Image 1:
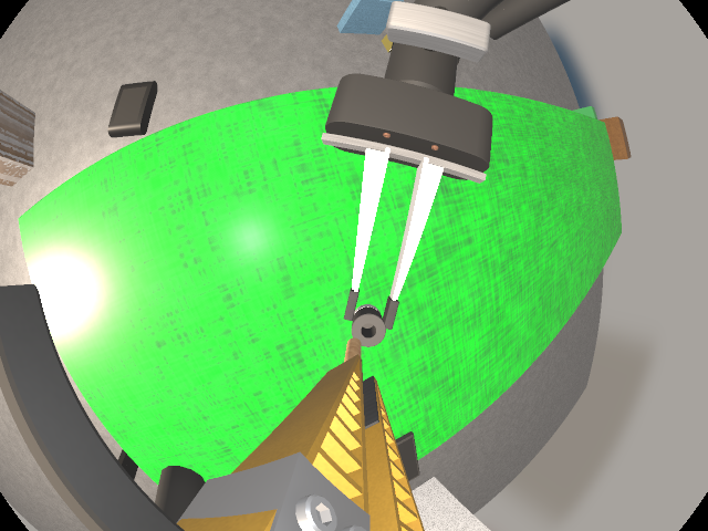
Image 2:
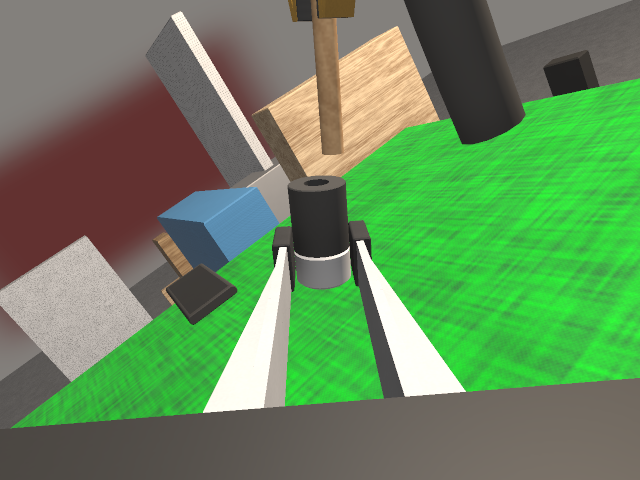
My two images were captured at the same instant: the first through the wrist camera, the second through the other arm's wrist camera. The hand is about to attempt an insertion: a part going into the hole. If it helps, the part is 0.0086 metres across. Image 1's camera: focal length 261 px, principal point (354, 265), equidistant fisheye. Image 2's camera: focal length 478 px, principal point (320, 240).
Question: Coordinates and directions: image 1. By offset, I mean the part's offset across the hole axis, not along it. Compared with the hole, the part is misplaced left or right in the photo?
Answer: Left
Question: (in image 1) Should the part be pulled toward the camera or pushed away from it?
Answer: pulled
